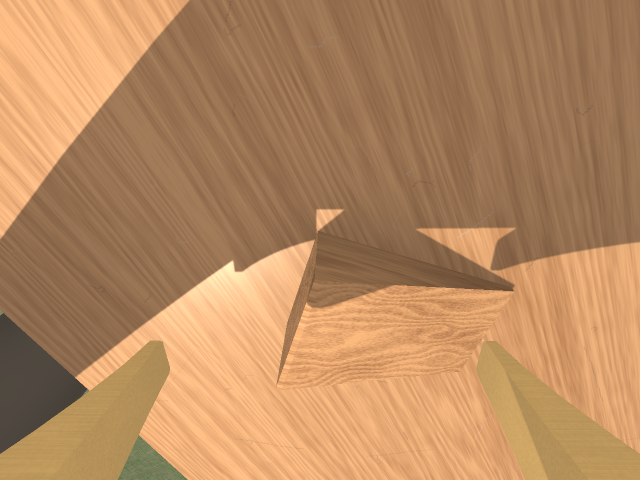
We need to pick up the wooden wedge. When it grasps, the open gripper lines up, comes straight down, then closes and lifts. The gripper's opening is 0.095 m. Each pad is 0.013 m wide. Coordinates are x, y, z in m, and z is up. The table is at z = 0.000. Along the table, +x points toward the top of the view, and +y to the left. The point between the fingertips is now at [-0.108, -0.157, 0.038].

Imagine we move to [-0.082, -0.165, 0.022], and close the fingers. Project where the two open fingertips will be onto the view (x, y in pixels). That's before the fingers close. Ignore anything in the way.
[196, 254] and [499, 252]

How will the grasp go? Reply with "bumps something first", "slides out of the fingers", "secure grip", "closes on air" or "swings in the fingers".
slides out of the fingers

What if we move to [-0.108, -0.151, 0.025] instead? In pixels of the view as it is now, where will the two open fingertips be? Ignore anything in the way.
[167, 325] and [445, 325]

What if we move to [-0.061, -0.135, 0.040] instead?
[33, 213] and [428, 209]
